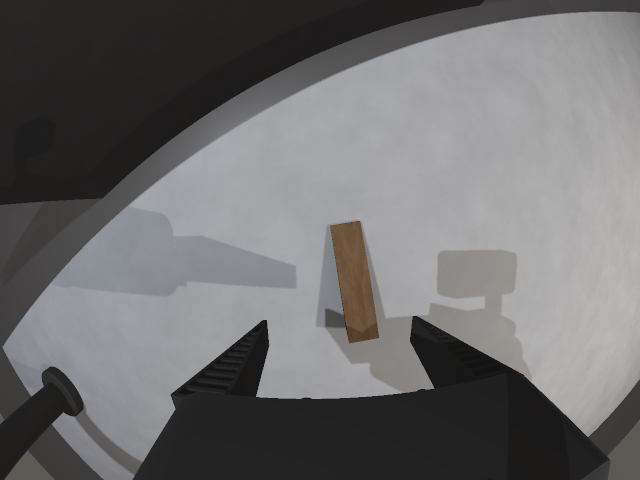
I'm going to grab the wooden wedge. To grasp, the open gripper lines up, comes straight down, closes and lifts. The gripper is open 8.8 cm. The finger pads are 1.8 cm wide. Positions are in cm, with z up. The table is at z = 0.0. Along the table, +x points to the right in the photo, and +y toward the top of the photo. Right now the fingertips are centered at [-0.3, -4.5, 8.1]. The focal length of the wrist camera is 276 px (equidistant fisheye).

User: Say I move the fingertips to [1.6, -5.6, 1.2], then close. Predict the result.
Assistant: It's held firmly, and lifts cleanly.

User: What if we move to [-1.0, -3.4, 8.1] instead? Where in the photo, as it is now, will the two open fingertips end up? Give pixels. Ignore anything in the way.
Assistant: [254, 316] and [401, 313]

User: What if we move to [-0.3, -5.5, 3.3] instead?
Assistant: [279, 316] and [391, 313]
